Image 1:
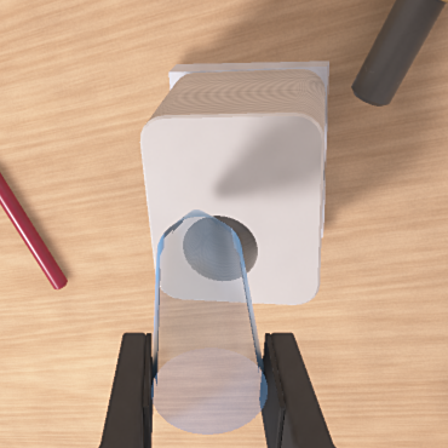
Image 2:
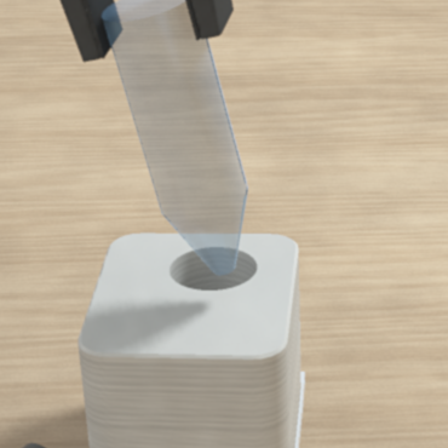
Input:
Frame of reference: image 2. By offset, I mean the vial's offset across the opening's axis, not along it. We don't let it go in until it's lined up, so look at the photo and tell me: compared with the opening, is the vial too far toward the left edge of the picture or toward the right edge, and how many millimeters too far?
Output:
Toward the right edge, 3 mm

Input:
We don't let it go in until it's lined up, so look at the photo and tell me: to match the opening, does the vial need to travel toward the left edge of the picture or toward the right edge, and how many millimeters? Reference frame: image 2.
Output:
Toward the left edge, 3 mm

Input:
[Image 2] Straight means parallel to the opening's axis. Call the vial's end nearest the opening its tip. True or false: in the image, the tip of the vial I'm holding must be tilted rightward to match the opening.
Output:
False

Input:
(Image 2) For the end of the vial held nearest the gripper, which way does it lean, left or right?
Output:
left

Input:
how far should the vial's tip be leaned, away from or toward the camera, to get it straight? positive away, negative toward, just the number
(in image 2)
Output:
+3°

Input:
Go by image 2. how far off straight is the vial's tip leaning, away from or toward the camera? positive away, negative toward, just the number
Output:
-3°

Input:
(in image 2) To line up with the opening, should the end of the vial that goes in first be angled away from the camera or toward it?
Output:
away

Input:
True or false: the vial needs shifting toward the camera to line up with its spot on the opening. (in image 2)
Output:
False

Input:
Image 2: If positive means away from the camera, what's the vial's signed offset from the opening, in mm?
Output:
-17 mm

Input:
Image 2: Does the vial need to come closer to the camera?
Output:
No.
